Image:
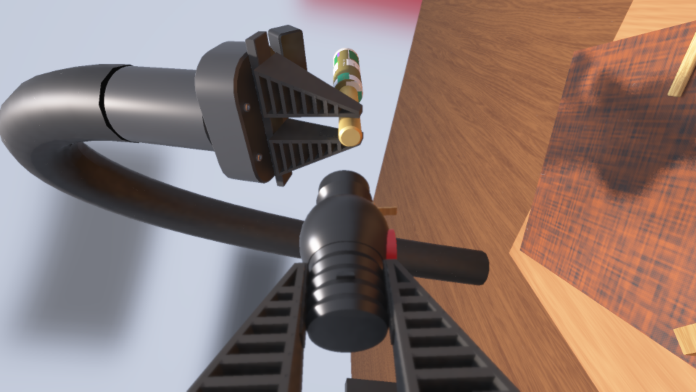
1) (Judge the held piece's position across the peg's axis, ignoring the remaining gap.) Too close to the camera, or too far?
Too close.
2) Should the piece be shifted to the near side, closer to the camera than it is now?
No
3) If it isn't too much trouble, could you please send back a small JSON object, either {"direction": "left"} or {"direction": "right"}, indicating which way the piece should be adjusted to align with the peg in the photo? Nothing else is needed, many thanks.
{"direction": "right"}
